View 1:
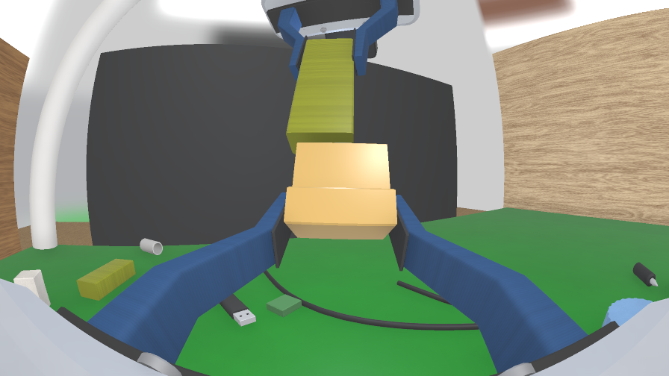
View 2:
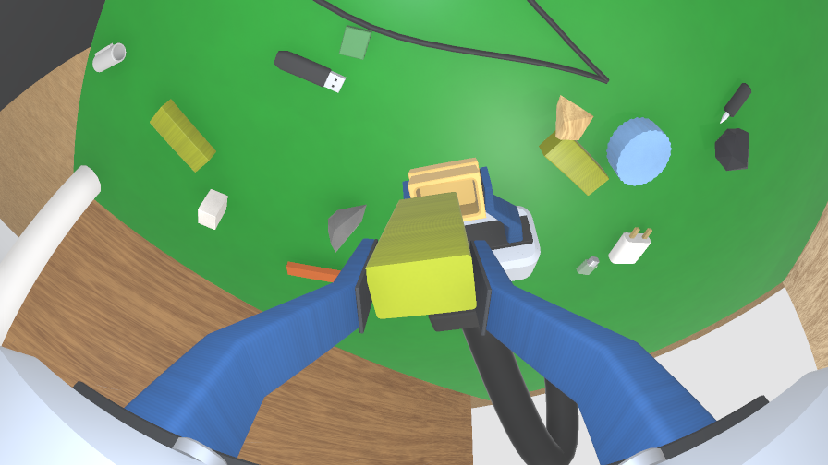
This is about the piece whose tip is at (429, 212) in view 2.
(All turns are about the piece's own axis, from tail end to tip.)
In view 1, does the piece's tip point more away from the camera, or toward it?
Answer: Toward
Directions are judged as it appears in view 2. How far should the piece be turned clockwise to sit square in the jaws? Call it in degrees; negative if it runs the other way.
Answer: +10
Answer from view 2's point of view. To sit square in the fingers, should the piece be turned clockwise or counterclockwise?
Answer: Clockwise
